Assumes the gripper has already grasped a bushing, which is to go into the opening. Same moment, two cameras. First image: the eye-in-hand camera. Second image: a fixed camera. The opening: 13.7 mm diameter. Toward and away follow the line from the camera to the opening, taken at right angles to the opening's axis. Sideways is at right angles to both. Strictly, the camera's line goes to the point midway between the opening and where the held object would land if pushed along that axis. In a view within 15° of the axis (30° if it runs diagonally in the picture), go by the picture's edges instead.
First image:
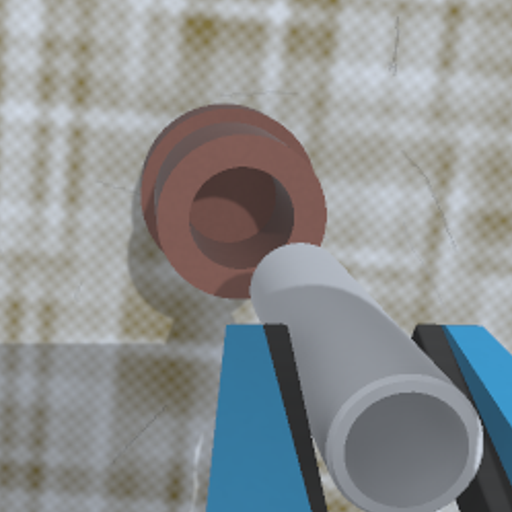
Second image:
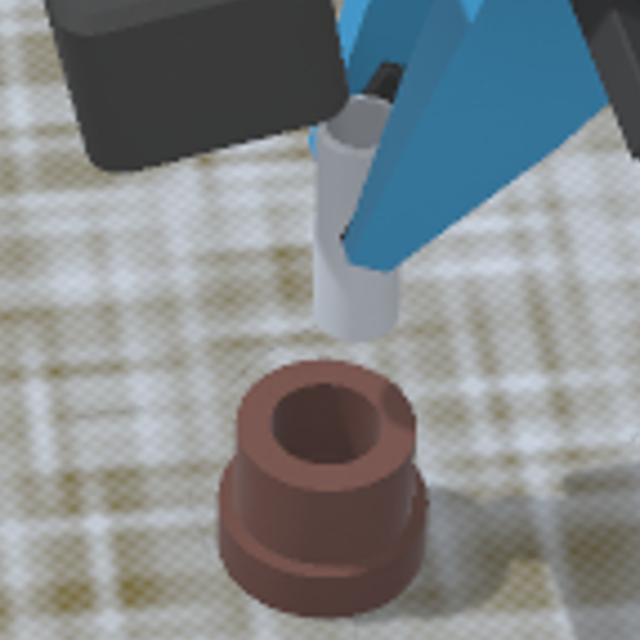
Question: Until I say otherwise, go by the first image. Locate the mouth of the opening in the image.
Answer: (241, 218)
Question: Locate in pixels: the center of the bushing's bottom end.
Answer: (298, 289)
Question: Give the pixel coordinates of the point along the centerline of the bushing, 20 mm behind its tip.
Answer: (356, 375)
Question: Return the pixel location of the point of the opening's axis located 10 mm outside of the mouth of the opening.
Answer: (254, 241)
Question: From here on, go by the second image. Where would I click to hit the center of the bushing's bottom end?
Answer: (355, 311)
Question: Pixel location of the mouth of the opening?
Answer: (326, 424)
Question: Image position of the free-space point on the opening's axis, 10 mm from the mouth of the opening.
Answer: (328, 366)
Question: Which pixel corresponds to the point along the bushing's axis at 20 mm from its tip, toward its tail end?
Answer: (359, 189)
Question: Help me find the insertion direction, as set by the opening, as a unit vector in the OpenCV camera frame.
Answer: [0.00, 0.78, 0.63]
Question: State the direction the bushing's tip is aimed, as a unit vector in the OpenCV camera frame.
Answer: [0.01, 0.78, 0.63]
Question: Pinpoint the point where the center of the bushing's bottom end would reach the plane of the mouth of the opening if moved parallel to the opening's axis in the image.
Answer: (351, 395)
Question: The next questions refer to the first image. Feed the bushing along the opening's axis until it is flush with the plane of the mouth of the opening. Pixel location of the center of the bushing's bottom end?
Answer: (272, 249)
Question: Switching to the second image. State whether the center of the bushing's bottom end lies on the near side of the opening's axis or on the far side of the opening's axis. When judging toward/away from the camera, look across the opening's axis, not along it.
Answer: far side
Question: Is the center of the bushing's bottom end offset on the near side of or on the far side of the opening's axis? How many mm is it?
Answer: 5.1 mm to the far side
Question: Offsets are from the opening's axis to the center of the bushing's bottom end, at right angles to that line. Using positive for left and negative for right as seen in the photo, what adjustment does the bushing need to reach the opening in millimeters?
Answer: +3.0 mm
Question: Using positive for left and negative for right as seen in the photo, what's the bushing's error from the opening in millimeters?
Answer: -3.0 mm
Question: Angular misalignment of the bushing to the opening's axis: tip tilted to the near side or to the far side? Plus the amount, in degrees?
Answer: 0 deg
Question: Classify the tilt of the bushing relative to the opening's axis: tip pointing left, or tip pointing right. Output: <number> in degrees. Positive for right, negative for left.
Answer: 1
